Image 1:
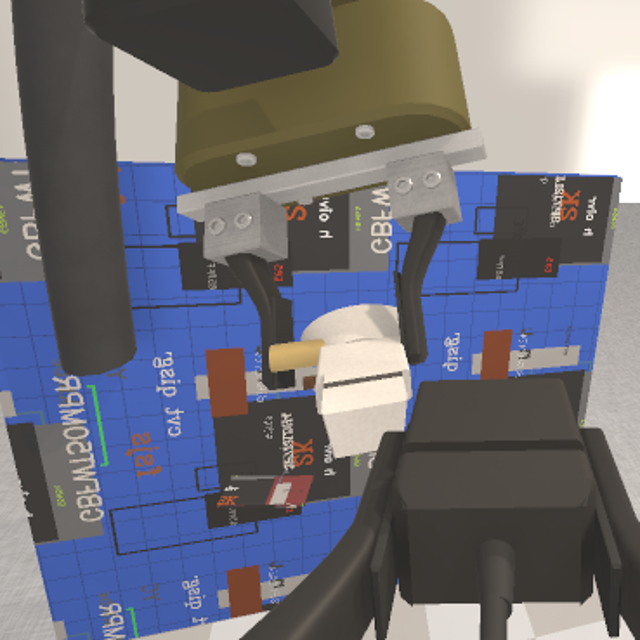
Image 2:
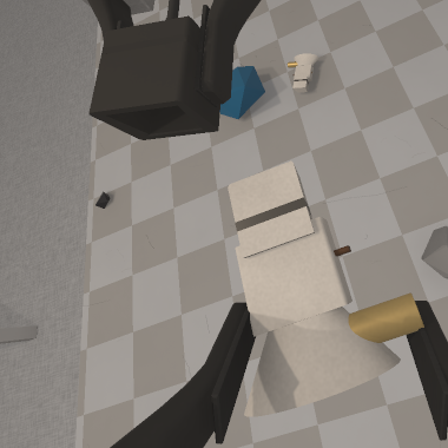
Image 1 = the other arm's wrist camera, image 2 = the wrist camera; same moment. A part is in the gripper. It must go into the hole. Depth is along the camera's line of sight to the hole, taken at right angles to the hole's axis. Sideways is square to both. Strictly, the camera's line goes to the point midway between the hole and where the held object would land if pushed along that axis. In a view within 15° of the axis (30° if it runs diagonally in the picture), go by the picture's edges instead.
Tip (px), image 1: (367, 429)
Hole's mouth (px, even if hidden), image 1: (492, 426)
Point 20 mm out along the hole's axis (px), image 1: (490, 366)
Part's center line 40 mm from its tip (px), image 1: (361, 342)
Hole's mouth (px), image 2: (158, 122)
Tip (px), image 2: (267, 178)
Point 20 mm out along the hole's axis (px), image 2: (147, 204)
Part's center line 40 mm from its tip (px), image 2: (314, 356)
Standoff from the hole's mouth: 14 mm
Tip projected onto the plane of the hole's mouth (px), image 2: (268, 127)
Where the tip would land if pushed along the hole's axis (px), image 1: (347, 480)
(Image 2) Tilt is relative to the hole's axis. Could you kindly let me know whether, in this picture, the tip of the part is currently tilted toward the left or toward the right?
The tip is tilted toward the left.
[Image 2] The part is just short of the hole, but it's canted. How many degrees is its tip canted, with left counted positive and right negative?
+13.4°
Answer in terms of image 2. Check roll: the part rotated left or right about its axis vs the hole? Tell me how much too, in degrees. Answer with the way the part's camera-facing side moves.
Right, 0.3°
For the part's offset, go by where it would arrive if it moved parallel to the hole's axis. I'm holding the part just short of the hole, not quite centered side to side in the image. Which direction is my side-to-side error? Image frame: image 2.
Rightward.
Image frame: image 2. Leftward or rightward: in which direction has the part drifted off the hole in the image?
Rightward
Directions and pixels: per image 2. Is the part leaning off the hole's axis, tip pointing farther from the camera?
Yes
